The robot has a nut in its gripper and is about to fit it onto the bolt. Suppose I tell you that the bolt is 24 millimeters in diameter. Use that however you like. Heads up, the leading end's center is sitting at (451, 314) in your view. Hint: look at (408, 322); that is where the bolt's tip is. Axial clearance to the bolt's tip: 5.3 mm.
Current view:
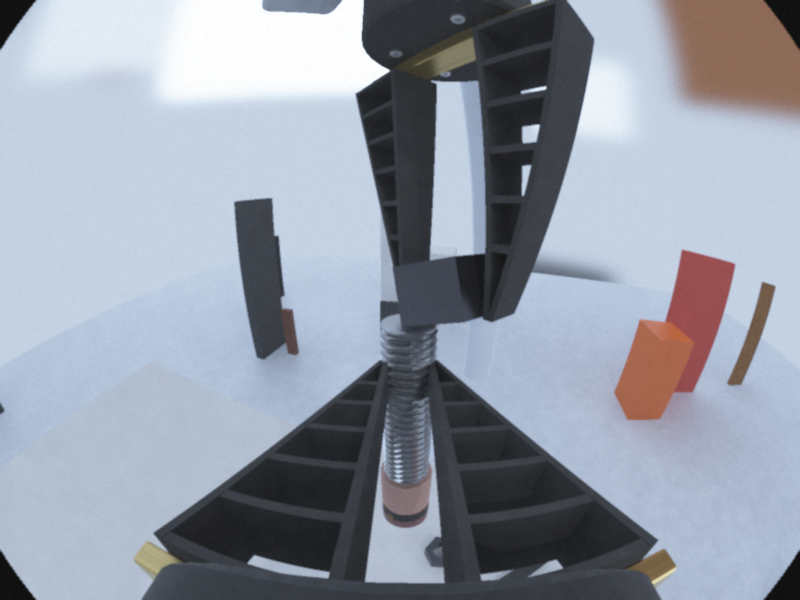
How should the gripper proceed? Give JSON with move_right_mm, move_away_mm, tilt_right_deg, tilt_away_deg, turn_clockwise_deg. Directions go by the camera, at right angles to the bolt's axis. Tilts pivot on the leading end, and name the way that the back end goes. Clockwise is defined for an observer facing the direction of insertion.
{"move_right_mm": -16.4, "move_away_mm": 4.7, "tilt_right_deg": 10, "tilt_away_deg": -11, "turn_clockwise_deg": 0}

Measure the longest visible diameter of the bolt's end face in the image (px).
54

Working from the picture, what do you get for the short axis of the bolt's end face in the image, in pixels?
19

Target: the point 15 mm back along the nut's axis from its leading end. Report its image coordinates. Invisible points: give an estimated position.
(445, 275)

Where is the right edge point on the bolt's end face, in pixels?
(435, 323)

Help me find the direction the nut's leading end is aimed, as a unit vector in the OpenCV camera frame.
[0.15, 0.99, 0.06]

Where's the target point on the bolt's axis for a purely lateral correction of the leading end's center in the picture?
(409, 309)

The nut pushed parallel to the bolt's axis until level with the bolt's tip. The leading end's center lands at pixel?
(450, 327)
